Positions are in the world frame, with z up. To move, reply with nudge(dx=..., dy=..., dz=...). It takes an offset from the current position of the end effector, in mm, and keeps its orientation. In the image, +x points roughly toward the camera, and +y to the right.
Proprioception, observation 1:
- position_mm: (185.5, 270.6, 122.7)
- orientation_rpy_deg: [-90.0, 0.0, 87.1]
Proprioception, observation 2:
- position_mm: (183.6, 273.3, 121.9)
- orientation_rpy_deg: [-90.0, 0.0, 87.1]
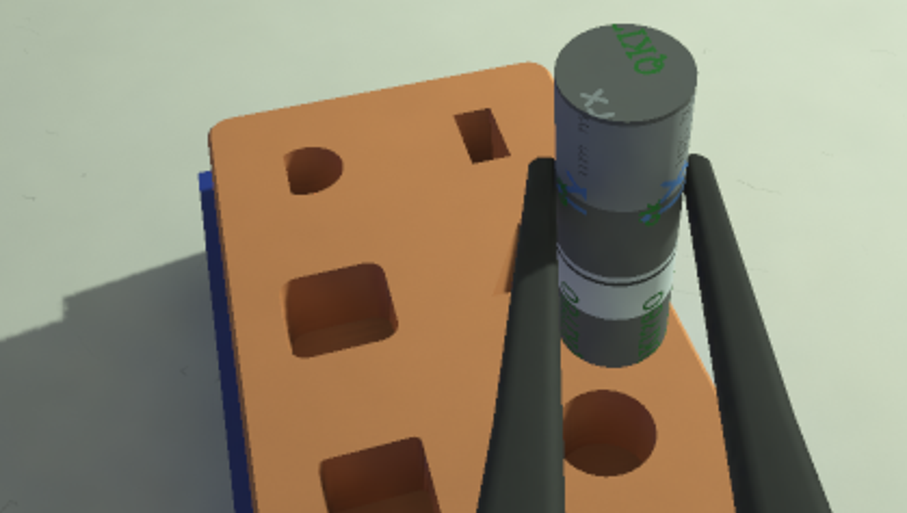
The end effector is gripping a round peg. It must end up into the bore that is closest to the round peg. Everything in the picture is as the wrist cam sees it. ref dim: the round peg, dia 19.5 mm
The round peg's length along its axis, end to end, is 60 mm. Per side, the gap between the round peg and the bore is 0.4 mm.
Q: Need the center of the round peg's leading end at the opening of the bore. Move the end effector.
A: nudge(dx=-0.2, dy=-0.3, dz=-33.4)

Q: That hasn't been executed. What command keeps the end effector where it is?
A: nudge(dx=0.0, dy=0.0, dz=0.0)

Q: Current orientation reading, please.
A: [-90.0, 0.0, 87.1]
